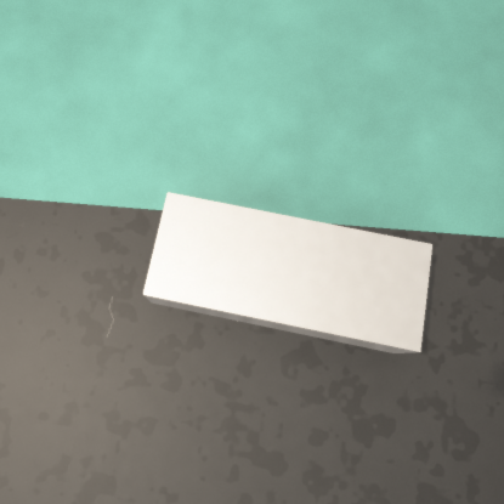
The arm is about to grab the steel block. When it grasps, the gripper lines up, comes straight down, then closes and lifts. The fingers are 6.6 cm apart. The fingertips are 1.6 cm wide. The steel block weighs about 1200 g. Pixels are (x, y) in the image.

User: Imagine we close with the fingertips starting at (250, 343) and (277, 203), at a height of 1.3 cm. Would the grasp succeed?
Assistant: Yes
